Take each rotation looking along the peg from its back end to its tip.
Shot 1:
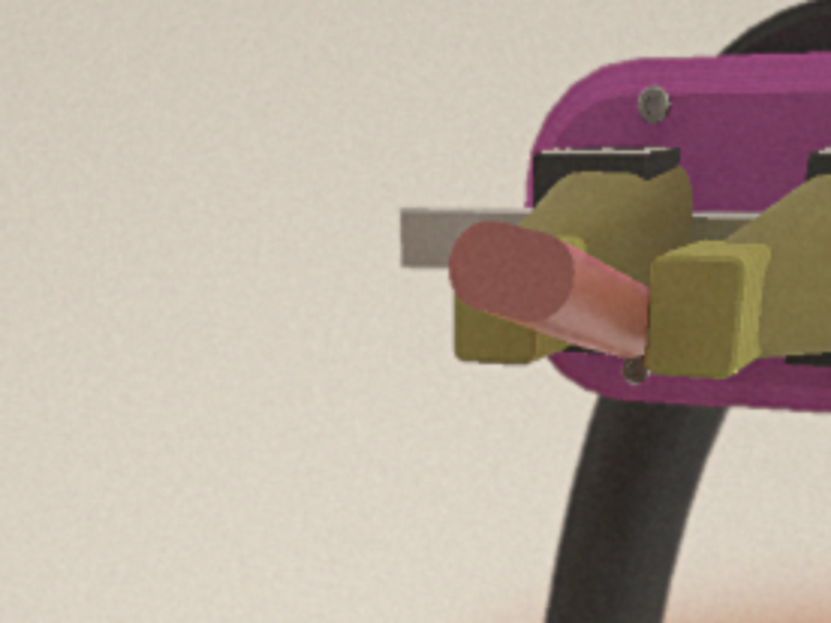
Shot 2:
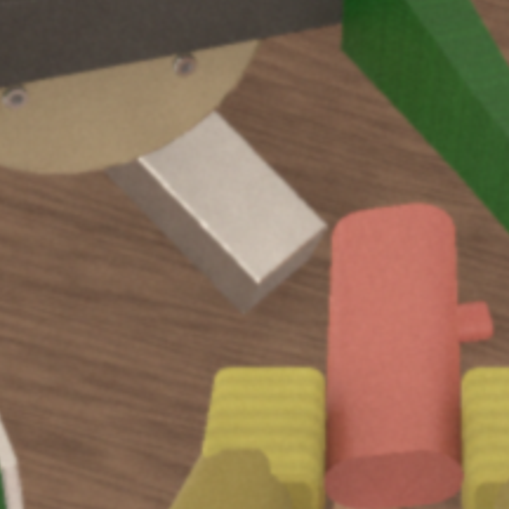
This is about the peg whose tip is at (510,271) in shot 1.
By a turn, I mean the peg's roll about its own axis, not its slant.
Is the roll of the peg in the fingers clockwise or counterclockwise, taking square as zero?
counterclockwise
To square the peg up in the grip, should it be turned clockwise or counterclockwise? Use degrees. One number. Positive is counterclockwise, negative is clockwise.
-10
